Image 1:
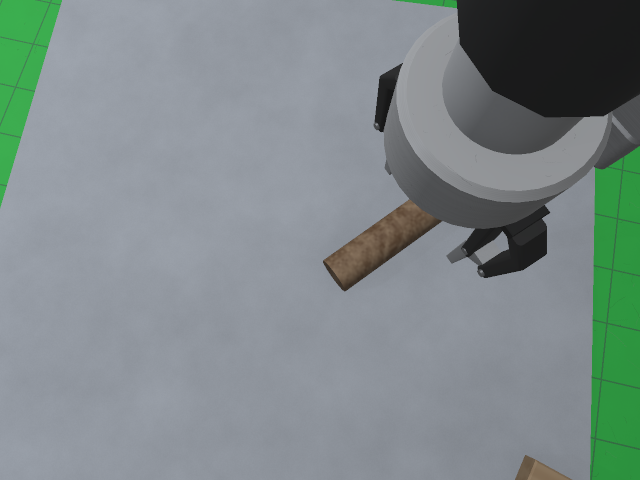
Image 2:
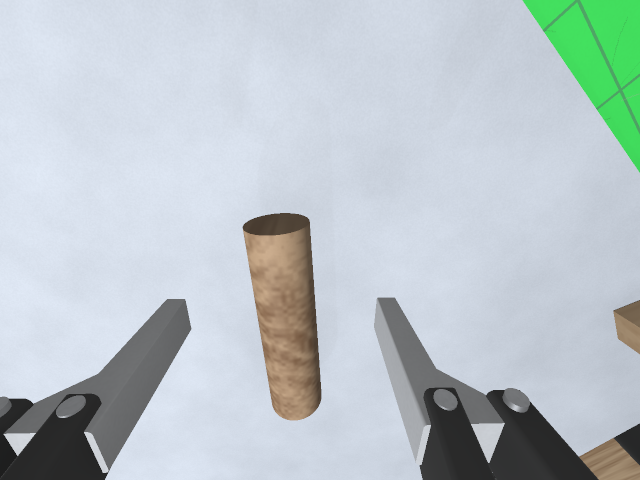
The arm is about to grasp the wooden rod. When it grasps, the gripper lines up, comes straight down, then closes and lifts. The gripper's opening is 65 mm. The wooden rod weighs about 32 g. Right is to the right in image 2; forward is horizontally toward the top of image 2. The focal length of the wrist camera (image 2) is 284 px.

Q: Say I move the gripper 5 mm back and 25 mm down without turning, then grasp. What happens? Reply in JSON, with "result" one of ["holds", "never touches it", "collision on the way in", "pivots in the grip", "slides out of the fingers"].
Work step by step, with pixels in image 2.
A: Open fingertips: (212, 287) and (361, 286)
Their height above the table: 13 mm
Way in: clear.
The fingers overlap it by 13 mm from their tips.
Width at the pads: 25 mm
Once gripped, the pads press on it head-on.
Weight: about 32 g
Center of mass: (288, 322), 19 mm horizontally from the middle of where it's gripped
The pads can hold that.
Answer: {"result": "holds"}
